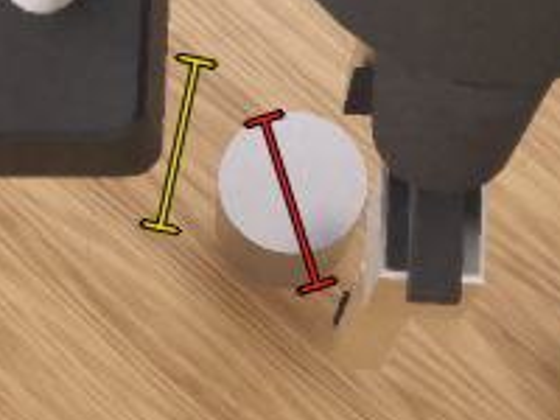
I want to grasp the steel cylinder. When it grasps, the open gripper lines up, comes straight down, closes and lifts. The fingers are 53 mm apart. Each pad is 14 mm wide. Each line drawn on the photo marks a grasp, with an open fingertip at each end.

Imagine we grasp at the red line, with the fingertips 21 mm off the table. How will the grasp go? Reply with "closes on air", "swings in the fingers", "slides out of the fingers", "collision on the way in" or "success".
success
